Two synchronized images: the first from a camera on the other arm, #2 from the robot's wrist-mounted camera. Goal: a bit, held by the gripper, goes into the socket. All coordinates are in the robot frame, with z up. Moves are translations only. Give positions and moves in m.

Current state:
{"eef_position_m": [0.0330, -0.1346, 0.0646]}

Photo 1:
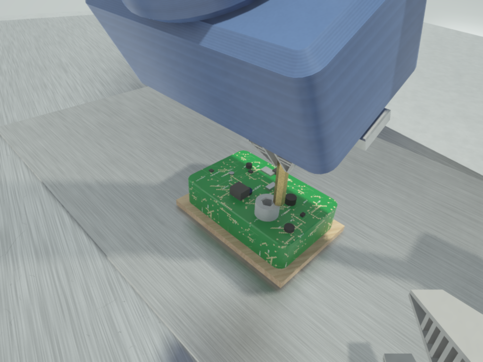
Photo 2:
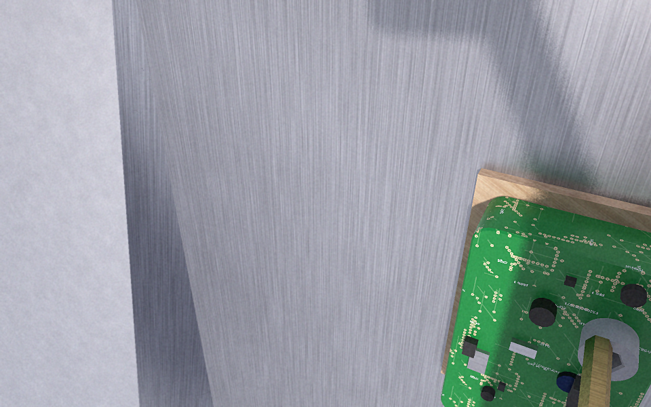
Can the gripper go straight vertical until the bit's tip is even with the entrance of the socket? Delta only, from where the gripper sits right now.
[0.0000, 0.0000, -0.0002]
